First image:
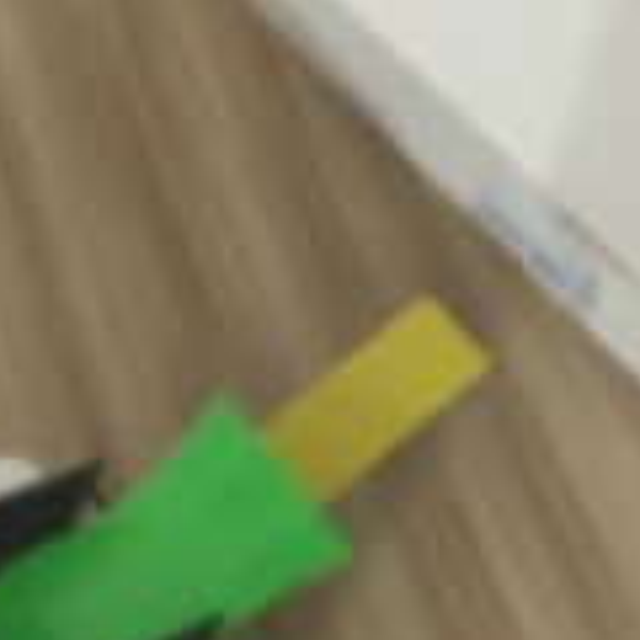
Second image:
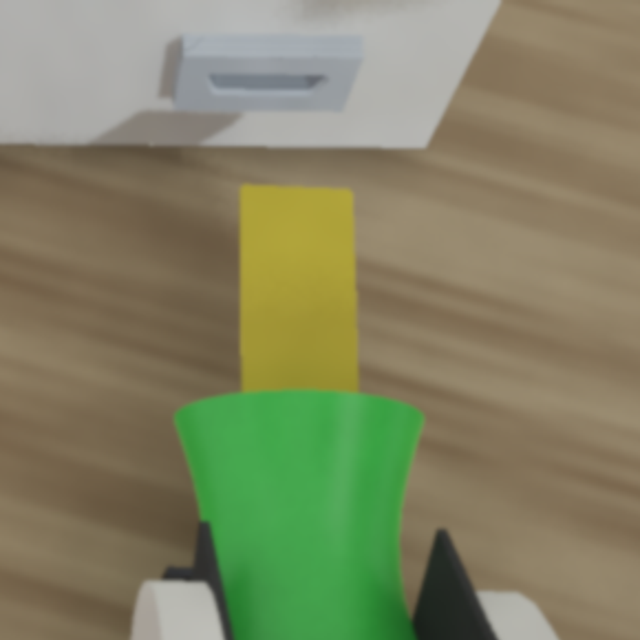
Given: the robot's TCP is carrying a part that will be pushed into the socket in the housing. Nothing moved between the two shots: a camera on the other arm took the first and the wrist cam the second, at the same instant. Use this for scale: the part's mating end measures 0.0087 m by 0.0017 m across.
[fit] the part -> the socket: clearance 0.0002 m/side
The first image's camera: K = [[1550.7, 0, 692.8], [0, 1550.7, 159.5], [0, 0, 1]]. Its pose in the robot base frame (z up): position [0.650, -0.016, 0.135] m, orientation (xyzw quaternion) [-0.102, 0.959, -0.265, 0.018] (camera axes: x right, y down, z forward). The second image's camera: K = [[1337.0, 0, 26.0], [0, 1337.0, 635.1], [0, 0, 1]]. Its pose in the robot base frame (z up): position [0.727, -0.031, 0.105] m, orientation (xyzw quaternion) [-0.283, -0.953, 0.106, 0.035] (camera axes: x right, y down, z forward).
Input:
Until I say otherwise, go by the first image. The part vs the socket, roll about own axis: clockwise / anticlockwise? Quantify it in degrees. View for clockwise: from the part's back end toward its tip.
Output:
clockwise, 2°
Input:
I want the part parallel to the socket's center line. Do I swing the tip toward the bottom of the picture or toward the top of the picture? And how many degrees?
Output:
up, 1°
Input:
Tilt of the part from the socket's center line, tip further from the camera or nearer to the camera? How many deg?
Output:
nearer, 1°
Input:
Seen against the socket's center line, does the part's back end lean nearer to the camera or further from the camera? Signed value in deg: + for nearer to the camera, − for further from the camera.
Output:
-1
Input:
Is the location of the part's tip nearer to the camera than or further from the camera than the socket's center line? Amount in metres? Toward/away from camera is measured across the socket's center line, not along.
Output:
nearer, 0.001 m
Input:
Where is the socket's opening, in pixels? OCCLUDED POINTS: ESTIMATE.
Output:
(528, 252)
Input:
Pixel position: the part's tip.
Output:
(459, 332)
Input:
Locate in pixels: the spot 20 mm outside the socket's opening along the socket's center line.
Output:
(350, 399)
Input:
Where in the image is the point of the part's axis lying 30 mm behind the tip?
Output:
(166, 572)
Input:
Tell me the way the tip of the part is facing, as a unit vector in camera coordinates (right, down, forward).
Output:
[0.72, -0.59, 0.35]
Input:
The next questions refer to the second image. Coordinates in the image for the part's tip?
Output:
(294, 192)
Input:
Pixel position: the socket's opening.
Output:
(265, 85)
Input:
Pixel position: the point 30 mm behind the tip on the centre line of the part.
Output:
(301, 573)
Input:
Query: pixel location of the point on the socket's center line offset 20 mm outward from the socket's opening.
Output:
(274, 321)
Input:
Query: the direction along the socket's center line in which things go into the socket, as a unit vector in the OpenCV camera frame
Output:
[0.01, -0.98, 0.22]
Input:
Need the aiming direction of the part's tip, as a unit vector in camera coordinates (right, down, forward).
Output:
[0.02, -0.98, 0.21]
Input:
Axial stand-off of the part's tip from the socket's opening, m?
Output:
0.009 m
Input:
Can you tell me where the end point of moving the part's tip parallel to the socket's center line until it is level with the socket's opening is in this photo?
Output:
(289, 82)
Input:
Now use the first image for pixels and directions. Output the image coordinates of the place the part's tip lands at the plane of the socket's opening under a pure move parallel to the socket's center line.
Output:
(542, 264)
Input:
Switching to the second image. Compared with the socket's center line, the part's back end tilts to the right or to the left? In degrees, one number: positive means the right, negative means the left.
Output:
-1
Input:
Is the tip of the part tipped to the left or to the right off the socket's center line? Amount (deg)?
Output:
right, 1°
